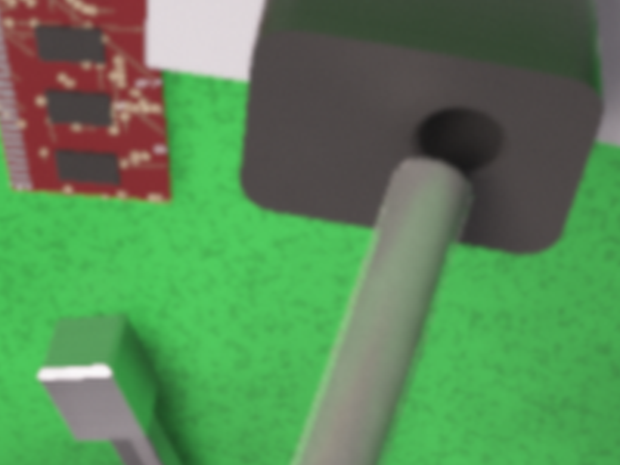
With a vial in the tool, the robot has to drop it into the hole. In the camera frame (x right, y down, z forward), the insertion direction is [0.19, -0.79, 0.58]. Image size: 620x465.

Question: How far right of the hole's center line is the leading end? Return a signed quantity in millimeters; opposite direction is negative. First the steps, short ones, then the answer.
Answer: Leading end at (435, 178), hole at (460, 144)
Gap along the axis ≈ 3.5 mm
Pushed straight in, it lands at (436, 157)
Its miss has a component of 22.6 px left
Scale that way ≈ 8.95 px/mm
Offset = 22.6 / 8.95 = 2.5 mm
Answer: -2.5
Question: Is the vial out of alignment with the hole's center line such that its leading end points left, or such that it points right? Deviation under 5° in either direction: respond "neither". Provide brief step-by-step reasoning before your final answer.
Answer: Leading end at (435, 178)
30 mm back along its center line: (351, 427)
If it were straight, that would be at (417, 394)
The difference has a component of 65.2 px left
At about 10.05 px/mm, that's 65.2 / 10.05 = 6.5 mm
Its back end leans asin(6.5 / 30) = 13° that way, so its leading end points right
Answer: Right
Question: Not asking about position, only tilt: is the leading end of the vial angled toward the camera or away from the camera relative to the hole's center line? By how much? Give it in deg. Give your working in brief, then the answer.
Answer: If it were straight, the vial would be seen about 43° from end-on
It's seen about 63° from end-on
Its back end leans 63 - 43 = 20° away from the camera, so its leading end points toward the camera
Answer: 20° toward
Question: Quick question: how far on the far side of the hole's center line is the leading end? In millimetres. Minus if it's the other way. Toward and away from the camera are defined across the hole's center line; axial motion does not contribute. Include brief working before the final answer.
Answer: Leading end at (435, 178), hole at (460, 144)
Gap along the axis ≈ 3.5 mm
Pushed straight in, it lands at (436, 157)
Its miss has a component of 15.0 px away from the camera
Scale that way ≈ 6.65 px/mm
Offset = 15.0 / 6.65 = 2.3 mm
Answer: +2.3
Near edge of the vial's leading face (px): (433, 160)
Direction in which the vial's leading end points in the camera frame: [0.35, -0.90, 0.25]
